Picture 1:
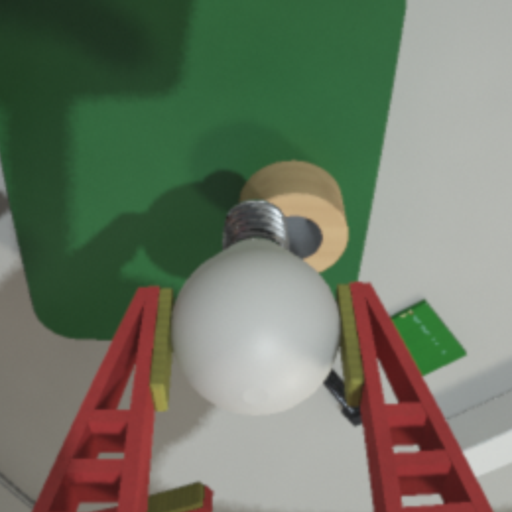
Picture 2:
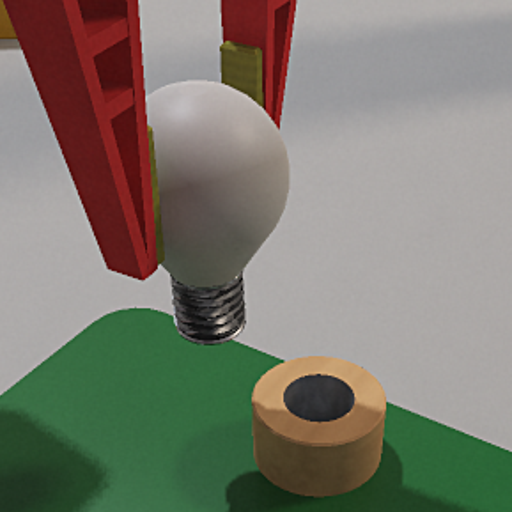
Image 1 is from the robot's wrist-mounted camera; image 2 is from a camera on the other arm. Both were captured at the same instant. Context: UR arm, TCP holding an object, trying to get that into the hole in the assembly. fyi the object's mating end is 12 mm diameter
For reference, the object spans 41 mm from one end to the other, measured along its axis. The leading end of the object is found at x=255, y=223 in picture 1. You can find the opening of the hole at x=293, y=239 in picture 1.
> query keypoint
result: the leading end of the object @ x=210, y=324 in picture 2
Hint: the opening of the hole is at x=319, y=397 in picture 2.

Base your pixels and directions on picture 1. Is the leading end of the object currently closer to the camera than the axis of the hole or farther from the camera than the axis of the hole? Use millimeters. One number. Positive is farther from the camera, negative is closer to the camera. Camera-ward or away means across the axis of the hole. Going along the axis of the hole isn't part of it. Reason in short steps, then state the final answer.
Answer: Picture 1: leading end at x=255, y=223, hole at x=293, y=239
Picture 2: leading end at x=210, y=324, hole at x=319, y=397
Let g be the gap along the axis, d the offset away from picture 1's camera, and s the offset to the right in picture 1
s ≈ -7.5 mm
In picture 1 it looks -3.5 mm out along the axis: 0.63 g + 0.78 d + 0.03 s = -3.5
In picture 2 it looks 11.5 mm out along the axis: 0.75 g - 0.26 d + 0.61 s = 11.5
Solving: g = 15.6 mm, d = -16.8 mm
So: -16.8
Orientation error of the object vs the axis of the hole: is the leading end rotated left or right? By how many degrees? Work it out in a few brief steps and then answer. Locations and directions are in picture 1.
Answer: Leading end at x=255, y=223
30 mm back along its center line: x=255, y=342
If it were straight, that would be at x=257, y=342
The difference has a component of 2.2 px left
At about 6.45 px/mm, that's 2.2 / 6.45 = 0.3 mm
Its back end leans asin(0.3 / 30) = 1° that way, so its leading end points right
So: Right, 1°
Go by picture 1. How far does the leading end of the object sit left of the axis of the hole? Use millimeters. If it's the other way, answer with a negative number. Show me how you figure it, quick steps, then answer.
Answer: Leading end at x=255, y=223, hole at x=293, y=239
Gap along the axis ≈ 15.7 mm
Pushed straight in, it lands at x=254, y=176
Its miss has a component of 35.6 px left
Scale that way ≈ 4.74 px/mm
Offset = 35.6 / 4.74 = 7.5 mm
So: 7.5
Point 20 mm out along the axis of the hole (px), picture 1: x=299, y=302
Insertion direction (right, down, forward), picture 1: [-0.01, -0.71, 0.71]
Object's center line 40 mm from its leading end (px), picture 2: x=193, y=95
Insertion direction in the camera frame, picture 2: [0.00, 0.73, 0.69]
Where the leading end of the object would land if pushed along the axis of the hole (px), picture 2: x=215, y=394
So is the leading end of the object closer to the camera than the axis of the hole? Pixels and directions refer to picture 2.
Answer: No
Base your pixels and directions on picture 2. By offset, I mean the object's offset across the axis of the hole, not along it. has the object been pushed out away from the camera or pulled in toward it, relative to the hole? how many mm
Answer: pushed out away from the camera, 1.1 mm
